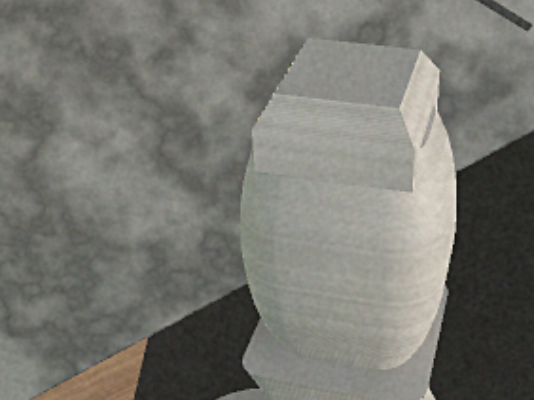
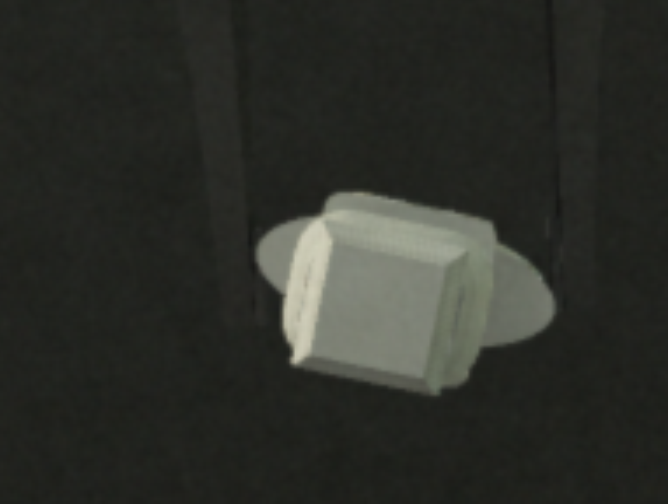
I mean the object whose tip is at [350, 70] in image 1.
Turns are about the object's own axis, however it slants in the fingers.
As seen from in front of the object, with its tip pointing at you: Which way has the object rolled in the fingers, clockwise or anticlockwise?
Clockwise
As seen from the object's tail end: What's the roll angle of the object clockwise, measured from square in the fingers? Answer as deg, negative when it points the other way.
-15
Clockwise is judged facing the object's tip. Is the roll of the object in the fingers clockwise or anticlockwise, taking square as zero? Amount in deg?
15° clockwise
